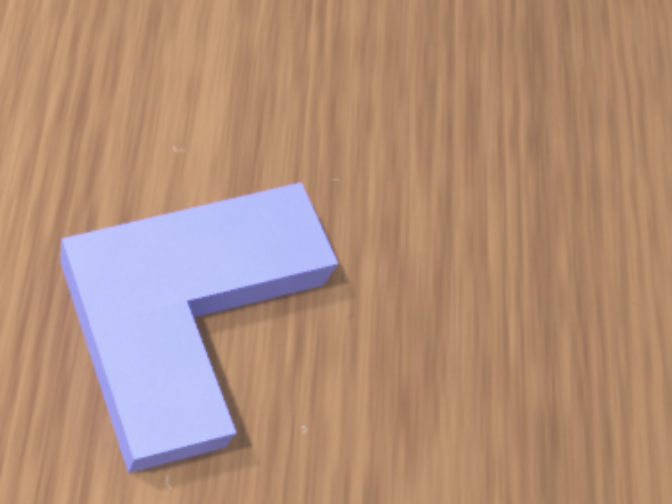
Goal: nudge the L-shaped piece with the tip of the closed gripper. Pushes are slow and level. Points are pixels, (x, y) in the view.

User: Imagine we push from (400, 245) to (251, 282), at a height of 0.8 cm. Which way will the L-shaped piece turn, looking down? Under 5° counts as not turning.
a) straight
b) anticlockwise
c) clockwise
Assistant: a
